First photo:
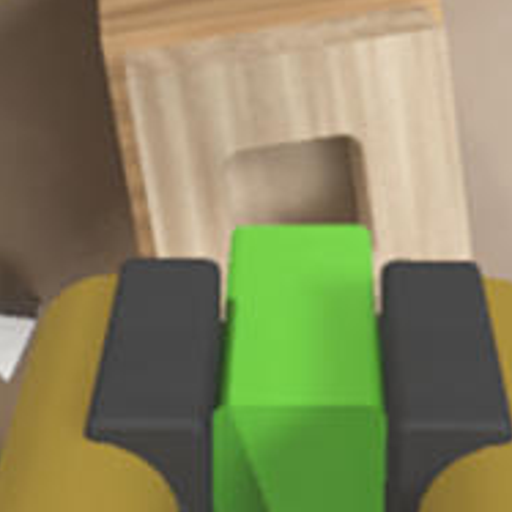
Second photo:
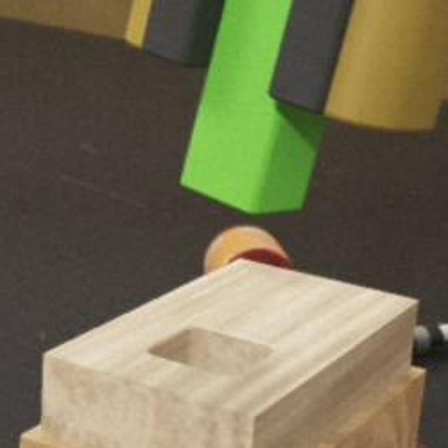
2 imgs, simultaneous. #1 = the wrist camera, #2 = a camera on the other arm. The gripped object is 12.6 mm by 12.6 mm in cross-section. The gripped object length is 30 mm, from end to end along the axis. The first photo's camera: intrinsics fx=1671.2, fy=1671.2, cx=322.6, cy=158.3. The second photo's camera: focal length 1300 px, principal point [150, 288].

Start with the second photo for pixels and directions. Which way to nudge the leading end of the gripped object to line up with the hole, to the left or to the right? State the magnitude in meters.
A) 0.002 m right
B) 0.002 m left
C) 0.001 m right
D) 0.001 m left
B

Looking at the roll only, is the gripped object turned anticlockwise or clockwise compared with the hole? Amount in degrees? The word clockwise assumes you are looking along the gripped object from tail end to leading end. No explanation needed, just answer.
8° clockwise

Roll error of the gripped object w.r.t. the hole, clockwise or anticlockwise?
Clockwise

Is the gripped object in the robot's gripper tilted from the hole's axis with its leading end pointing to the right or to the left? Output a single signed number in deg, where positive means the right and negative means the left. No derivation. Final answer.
-10

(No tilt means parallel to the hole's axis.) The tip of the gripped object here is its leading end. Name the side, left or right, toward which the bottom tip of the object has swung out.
left

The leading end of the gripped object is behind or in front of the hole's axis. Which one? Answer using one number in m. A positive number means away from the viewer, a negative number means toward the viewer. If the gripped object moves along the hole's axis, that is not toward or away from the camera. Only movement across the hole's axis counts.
-0.002

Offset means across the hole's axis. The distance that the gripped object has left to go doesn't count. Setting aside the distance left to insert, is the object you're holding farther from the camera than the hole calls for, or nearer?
Nearer

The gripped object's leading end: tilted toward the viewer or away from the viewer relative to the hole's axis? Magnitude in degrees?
1° toward

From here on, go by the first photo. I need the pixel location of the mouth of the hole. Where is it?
[300, 210]

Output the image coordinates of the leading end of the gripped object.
[300, 288]

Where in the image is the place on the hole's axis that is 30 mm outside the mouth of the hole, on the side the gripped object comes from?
[343, 317]

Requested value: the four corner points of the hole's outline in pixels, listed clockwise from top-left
[222, 156], [359, 133], [376, 261], [243, 285]

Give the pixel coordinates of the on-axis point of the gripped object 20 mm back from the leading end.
[299, 405]

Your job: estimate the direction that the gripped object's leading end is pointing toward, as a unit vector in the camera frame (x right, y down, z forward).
[-0.01, -0.39, 0.92]

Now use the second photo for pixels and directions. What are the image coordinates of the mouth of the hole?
[212, 349]

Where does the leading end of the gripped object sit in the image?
[241, 194]

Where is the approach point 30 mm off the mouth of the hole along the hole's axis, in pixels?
[229, 141]

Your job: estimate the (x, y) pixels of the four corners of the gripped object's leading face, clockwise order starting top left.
[177, 181], [232, 177], [304, 207], [252, 213]

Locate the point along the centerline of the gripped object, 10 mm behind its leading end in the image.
[260, 123]

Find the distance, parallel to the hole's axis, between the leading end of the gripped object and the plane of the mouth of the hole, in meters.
0.023 m

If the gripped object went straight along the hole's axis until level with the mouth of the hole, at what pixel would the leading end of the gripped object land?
[228, 355]

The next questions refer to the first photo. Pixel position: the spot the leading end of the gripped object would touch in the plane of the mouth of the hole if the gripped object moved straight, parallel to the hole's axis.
[272, 208]
